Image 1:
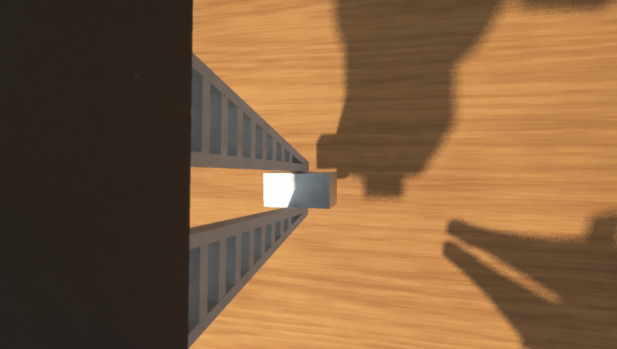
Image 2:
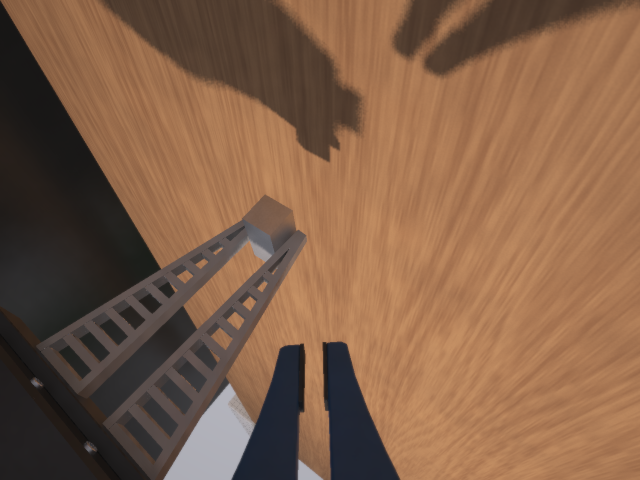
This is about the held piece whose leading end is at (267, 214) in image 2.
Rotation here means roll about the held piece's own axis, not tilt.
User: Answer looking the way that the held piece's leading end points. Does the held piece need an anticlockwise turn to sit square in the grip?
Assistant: yes
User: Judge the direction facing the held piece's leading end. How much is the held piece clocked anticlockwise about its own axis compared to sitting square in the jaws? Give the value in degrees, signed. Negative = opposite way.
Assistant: 5
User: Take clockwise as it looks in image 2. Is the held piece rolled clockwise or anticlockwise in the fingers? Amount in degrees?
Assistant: anticlockwise, 5 deg
